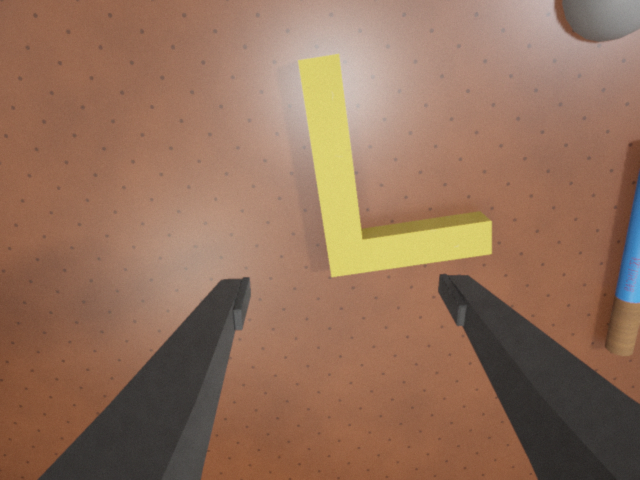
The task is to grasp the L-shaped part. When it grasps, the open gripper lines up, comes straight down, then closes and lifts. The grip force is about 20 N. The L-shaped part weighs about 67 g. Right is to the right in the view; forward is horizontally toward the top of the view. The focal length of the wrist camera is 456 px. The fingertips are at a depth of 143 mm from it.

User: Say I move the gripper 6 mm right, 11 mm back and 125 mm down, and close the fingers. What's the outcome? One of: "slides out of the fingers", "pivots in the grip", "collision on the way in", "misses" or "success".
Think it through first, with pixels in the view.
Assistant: Open fingertips: [287, 203] and [389, 202]
Their height above the table: 10 mm
Way in: clear.
The fingers overlap it by 8 mm from their tips.
Width at the pads: 21 mm
Once gripped, the pads press on it about 5° from head-on.
Weight: about 67 g
Center of mass: [369, 199], 17 mm horizontally from the middle of where it's gripped
The pads can hold that.
Answer: success
